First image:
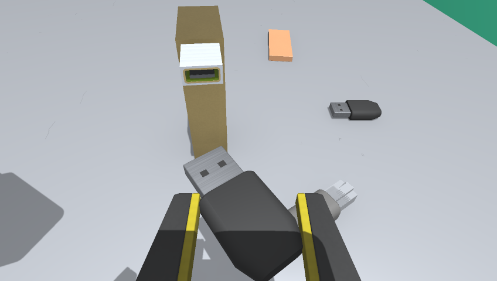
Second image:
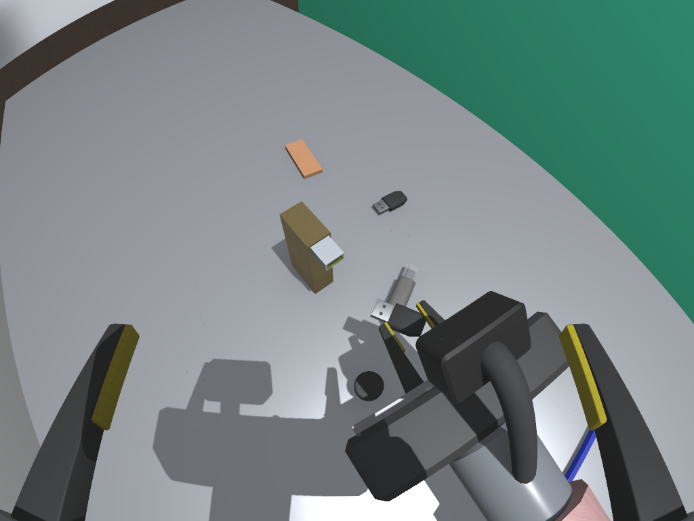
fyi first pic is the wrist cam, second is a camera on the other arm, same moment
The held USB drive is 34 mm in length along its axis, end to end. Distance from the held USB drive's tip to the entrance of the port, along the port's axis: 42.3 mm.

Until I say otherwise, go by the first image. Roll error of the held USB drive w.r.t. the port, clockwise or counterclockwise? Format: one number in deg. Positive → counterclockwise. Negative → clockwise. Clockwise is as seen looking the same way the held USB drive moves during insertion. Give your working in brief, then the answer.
Across its leading end, its midline runs from (183, 169) to (221, 150)
Matched to the port, that would run from (183, 169) to (222, 150)
So it's rolled about 2° counterclockwise
Answer: 2

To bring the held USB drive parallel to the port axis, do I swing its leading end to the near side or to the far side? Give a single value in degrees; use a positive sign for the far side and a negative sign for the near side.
0

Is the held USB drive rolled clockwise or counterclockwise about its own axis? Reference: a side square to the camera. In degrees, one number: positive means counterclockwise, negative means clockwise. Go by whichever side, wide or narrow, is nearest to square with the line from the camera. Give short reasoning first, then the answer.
Across its leading end, its midline runs from (183, 169) to (221, 150)
Square to the camera, that would run from (185, 172) to (220, 146)
So it's rolled about 16° clockwise
Answer: -16
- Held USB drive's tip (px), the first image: (203, 159)
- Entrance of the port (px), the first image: (202, 75)
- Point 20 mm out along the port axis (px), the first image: (203, 108)
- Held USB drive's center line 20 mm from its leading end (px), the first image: (244, 214)
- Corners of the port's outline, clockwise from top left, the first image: (184, 70), (218, 68), (218, 80), (186, 82)
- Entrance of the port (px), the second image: (335, 261)
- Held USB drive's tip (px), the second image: (374, 307)
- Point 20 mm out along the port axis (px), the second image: (353, 282)
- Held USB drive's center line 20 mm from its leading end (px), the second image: (402, 319)
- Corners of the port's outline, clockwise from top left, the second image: (327, 265), (342, 255), (342, 258), (327, 268)
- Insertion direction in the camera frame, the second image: [-0.62, -0.69, 0.37]
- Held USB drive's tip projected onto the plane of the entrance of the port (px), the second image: (334, 262)
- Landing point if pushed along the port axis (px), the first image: (200, 75)
